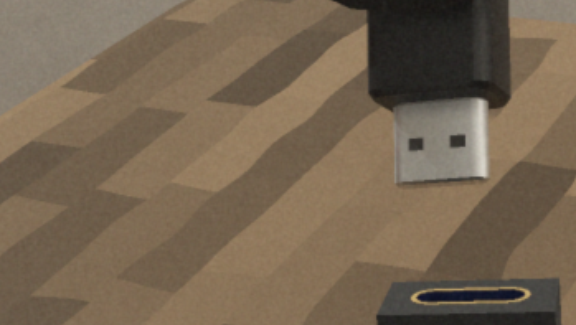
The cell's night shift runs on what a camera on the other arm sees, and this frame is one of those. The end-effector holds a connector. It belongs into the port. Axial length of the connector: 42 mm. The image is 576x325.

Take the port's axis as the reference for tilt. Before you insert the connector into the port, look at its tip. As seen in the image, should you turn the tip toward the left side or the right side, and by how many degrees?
The right side, 3 degrees
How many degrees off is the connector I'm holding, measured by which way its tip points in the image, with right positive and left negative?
-3°
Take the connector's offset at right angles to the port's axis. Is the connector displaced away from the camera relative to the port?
Yes
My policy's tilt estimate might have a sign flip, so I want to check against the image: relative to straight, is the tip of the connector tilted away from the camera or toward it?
The tip is tilted toward the camera.
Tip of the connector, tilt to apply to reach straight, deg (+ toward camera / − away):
-24°
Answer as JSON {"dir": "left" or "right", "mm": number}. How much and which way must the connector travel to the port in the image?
{"dir": "right", "mm": 2}
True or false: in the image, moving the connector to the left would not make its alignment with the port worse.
False
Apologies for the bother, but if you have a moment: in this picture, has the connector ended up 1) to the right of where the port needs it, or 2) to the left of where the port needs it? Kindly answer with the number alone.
2
